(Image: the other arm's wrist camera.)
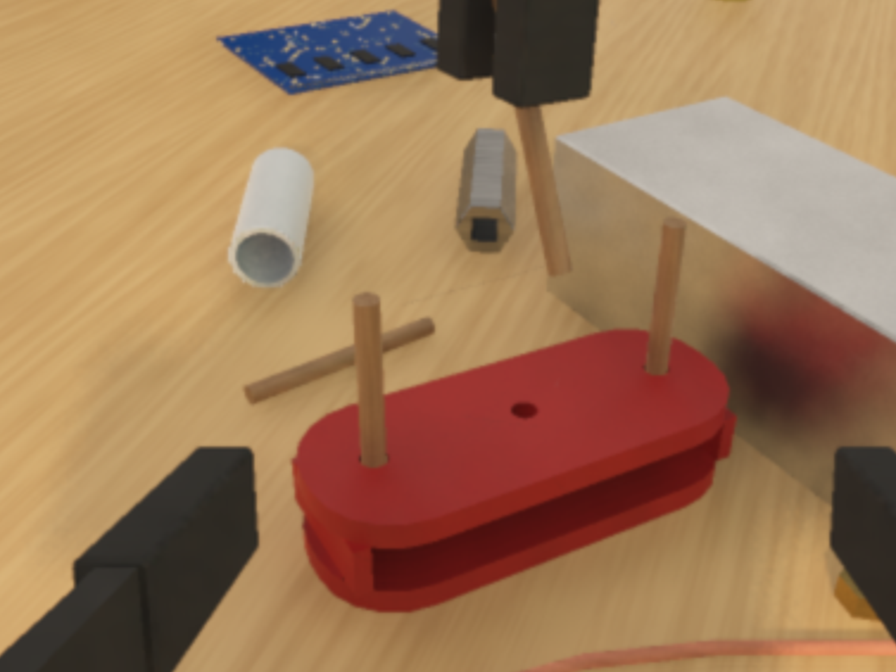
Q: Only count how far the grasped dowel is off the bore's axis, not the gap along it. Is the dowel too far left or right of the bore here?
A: right

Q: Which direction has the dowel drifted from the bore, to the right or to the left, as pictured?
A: It has drifted to the right.

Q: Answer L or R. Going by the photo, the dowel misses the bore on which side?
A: R

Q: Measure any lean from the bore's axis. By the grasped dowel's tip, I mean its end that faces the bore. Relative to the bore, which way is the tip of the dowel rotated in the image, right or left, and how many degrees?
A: Right, 14.4 degrees

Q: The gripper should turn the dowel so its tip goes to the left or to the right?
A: So the tip goes to the left.

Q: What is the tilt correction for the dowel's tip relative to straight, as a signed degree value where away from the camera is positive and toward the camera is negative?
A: +16.1°

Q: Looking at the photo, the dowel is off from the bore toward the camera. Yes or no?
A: No
